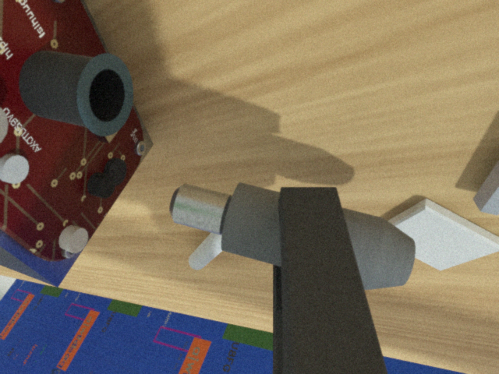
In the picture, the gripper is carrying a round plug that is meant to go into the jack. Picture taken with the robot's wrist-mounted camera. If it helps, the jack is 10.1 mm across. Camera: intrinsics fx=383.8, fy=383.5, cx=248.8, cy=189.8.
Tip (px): (175, 201)
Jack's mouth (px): (107, 96)
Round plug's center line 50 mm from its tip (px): (389, 257)
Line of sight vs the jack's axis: 50°
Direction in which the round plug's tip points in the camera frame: [-0.96, -0.24, 0.13]
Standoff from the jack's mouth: 9.0 mm
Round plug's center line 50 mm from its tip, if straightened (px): (396, 260)
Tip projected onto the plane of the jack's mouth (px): (143, 193)

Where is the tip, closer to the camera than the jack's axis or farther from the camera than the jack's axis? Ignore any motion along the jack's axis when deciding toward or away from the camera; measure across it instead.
Farther

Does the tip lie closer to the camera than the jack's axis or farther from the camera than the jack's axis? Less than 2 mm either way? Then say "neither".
Farther

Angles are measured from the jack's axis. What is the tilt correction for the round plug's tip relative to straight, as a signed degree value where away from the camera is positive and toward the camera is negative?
+10°

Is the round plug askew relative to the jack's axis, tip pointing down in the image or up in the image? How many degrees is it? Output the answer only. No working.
Up, 1°
